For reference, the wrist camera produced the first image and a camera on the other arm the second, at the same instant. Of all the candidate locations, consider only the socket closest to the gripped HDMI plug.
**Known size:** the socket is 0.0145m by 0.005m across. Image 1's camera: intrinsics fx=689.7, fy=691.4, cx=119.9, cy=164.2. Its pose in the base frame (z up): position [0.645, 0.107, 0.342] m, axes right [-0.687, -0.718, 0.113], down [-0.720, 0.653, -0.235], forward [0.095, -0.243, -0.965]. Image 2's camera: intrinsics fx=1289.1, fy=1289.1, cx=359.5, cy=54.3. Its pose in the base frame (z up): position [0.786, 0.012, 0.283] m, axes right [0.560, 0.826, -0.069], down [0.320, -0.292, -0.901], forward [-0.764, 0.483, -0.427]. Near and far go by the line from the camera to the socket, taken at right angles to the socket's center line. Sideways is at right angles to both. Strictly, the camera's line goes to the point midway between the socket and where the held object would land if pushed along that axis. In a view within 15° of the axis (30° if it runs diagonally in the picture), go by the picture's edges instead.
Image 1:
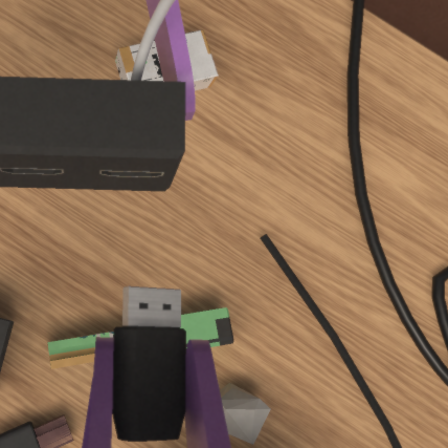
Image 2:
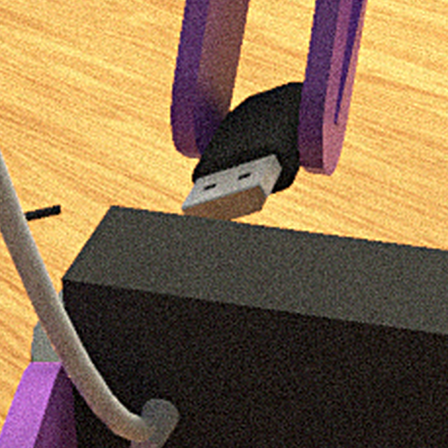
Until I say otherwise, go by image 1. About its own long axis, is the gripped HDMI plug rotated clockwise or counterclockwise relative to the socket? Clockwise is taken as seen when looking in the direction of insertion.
Clockwise
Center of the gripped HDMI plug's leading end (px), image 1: x=150, y=288
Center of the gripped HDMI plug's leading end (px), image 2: x=225, y=208
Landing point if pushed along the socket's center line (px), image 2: x=167, y=319
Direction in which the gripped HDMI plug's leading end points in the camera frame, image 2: [-0.19, 0.43, -0.88]
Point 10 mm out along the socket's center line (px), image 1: x=130, y=214
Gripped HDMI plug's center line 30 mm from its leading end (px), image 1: x=148, y=424
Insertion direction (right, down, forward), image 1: [0.02, -0.97, 0.24]
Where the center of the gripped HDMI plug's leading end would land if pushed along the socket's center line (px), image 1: x=152, y=174
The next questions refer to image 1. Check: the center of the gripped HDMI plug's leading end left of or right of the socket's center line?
Right
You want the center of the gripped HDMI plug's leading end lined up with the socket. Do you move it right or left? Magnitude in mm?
Left, 5.0 mm
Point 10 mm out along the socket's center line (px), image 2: x=226, y=279
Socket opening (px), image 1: x=131, y=174
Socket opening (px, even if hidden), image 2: x=204, y=323
